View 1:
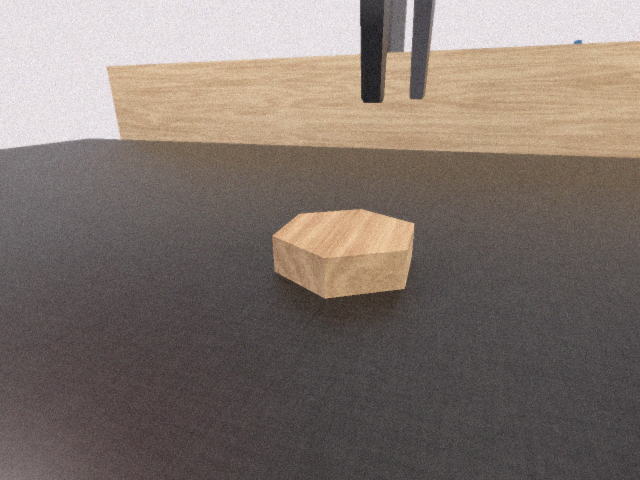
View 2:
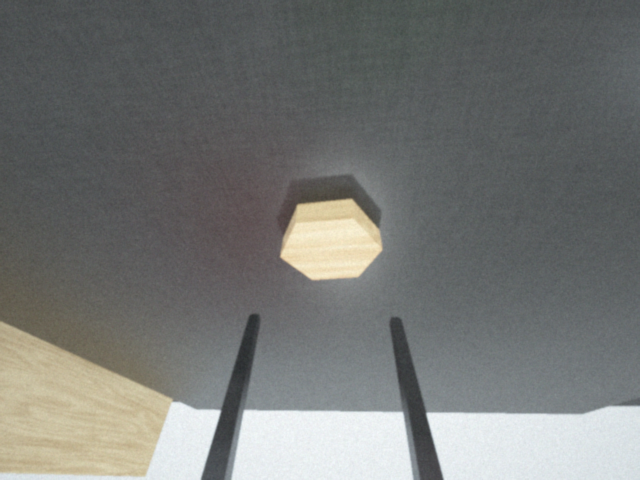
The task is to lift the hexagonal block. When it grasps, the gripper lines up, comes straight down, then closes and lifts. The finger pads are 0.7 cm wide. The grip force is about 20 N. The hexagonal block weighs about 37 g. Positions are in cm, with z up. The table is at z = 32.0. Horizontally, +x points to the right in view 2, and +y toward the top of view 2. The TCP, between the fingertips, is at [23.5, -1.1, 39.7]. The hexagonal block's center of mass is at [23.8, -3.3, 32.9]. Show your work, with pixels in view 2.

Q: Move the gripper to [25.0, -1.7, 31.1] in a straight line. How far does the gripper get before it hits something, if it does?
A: Path of the gripper's tip: [324, 317] to [346, 210]
Height above the table: 7.7 cm to -0.9 cm
After 6.1 cm, a finger hits the hexagonal block at [292, 232].
Answer: About 6.1 cm
